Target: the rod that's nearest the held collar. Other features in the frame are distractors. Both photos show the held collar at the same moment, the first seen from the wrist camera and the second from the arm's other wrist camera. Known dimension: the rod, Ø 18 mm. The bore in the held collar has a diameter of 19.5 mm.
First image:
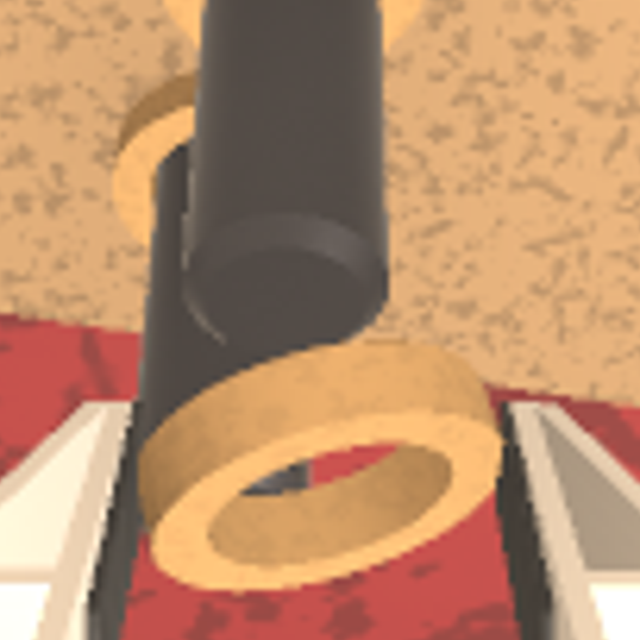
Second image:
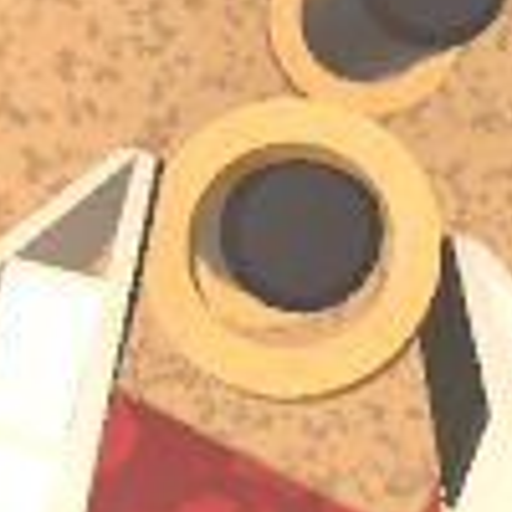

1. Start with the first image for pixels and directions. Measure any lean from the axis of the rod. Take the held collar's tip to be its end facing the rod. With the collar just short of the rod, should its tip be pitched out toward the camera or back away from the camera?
Back away from the camera
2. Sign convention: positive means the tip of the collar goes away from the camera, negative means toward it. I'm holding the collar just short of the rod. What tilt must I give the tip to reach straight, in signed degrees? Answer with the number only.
11
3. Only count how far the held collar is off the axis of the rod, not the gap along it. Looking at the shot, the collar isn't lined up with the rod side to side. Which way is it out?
Right
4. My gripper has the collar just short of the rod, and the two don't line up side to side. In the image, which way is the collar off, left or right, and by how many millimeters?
Right, 2 mm
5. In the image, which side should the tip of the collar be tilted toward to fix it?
Right
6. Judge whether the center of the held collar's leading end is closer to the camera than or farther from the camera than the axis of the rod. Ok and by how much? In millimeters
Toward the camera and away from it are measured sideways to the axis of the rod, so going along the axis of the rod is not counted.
3 mm closer
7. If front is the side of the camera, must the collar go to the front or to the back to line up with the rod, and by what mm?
To the back, 3 mm.
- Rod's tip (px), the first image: (285, 304)
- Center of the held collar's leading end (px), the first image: (310, 435)
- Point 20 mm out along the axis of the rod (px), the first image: (280, 495)
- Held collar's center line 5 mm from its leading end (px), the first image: (327, 491)
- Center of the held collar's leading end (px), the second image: (296, 256)
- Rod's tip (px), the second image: (304, 230)
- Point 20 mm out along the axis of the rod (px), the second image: (331, 235)
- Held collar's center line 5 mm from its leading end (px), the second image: (291, 245)
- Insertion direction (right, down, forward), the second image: [-0.12, 0.11, 0.99]
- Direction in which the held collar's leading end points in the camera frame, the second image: [0.10, 0.35, 0.93]
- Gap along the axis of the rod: 16 mm
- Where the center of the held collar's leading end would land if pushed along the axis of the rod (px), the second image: (277, 250)
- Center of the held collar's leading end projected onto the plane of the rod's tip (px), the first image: (311, 282)
